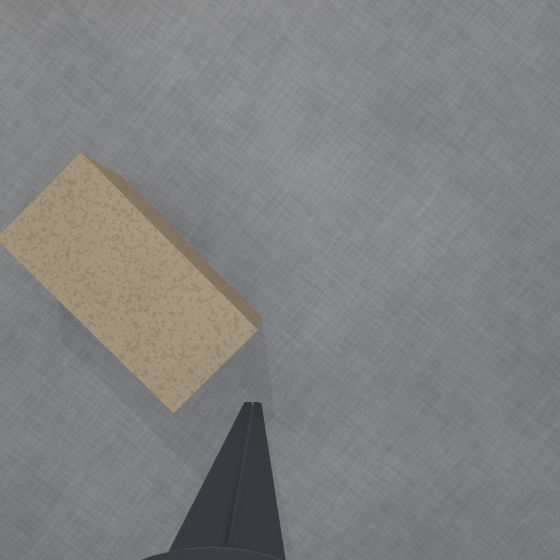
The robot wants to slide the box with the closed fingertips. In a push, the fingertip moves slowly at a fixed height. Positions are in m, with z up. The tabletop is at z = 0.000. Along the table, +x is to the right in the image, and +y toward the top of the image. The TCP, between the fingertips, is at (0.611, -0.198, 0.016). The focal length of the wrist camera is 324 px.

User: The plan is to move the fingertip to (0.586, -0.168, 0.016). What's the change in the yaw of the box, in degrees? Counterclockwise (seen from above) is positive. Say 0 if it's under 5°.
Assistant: 0
